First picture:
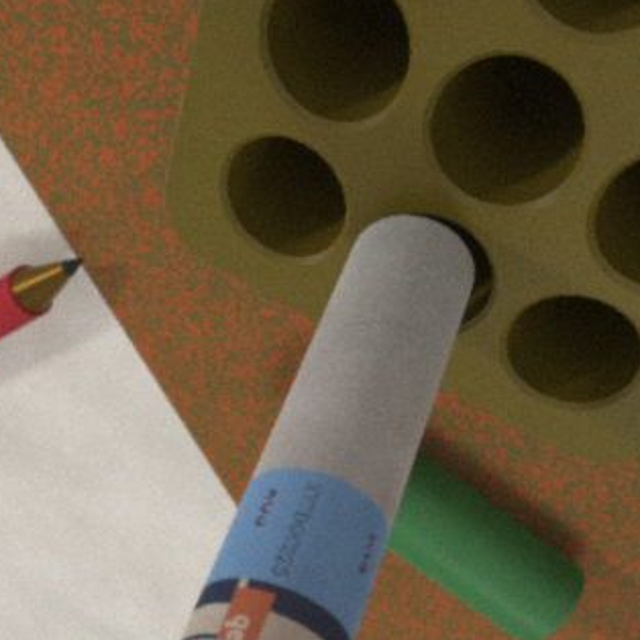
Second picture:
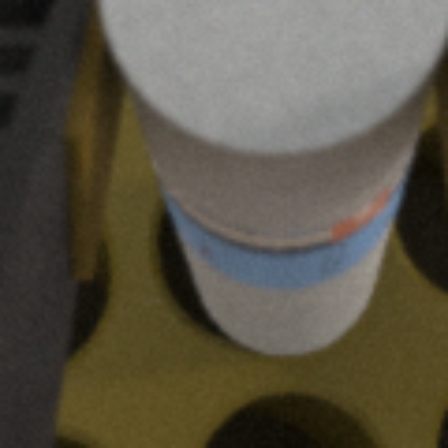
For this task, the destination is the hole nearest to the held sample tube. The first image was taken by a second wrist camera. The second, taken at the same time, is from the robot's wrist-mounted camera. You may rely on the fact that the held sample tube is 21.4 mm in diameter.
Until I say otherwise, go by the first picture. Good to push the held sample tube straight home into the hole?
Not yet. Swing the held sample tube's tail end 6 degrees to the left and 2 degrees nearer to the camera, pivoting on its tip. Move the held sample tube 3.1 mm to the right and 2.9 mm further from the camera. Then guide it straight in.
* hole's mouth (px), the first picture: (426, 278)
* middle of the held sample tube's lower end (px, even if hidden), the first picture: (412, 265)
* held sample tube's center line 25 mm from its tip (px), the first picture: (373, 368)
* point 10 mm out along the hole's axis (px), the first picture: (407, 313)
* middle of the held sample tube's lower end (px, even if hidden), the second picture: (285, 259)
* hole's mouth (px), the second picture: (254, 239)
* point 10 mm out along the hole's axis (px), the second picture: (261, 227)
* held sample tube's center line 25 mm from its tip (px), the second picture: (284, 222)
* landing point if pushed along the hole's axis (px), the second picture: (283, 261)
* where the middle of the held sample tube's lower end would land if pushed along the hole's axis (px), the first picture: (417, 257)
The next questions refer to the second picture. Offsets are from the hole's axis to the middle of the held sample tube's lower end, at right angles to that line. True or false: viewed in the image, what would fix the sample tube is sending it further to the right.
False
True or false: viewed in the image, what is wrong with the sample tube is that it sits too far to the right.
True
